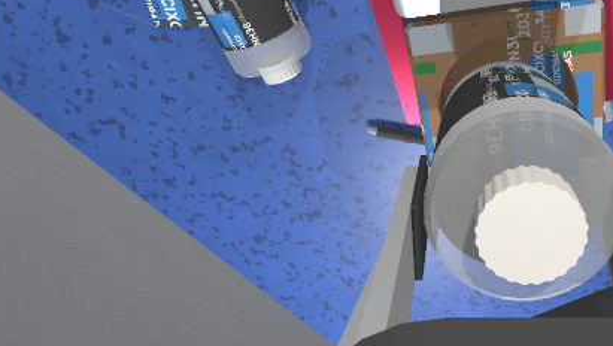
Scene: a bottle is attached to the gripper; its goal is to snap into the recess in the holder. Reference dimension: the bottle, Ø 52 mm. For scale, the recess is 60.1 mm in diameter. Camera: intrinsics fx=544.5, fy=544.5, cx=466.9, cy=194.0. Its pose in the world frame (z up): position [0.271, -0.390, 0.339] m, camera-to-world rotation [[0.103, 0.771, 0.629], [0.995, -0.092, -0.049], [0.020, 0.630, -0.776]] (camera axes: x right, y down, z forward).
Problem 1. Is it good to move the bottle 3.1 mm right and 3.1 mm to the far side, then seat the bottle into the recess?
No. That move goes the wrong way. Swing the bottle's rear end 7° to the far side, pivoting on its leading end. Move the bottle 3.1 mm right and 3.1 mm to the near side. Then push it straight in.

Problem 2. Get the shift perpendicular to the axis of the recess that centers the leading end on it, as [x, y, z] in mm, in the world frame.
[-3.3, 2.7, -0.7]

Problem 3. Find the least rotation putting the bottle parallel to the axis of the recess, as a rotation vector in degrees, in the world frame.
[0, 7, 0]

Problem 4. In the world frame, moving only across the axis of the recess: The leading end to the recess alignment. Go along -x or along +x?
-x

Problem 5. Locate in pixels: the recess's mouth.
(508, 106)

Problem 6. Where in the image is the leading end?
(504, 124)

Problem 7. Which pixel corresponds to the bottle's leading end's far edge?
(515, 177)

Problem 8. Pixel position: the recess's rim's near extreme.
(496, 37)

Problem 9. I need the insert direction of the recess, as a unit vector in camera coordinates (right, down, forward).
[0.00, -0.47, 0.88]

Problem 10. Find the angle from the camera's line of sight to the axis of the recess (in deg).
19

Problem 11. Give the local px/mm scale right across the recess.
2.3

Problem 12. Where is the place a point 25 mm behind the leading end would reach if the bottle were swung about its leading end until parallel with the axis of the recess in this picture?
(508, 148)

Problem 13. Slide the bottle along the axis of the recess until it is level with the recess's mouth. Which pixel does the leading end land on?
(503, 114)
